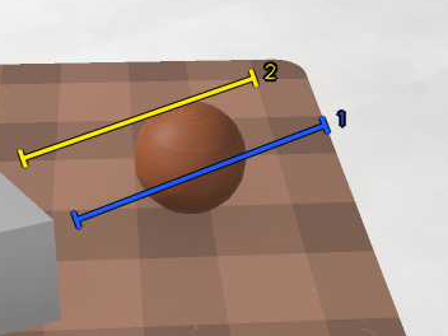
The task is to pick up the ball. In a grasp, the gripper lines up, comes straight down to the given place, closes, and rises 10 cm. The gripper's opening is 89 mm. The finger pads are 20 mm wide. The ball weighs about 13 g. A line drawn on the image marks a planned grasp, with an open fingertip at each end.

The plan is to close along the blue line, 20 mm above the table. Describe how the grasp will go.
It's held firmly, and lifts cleanly.
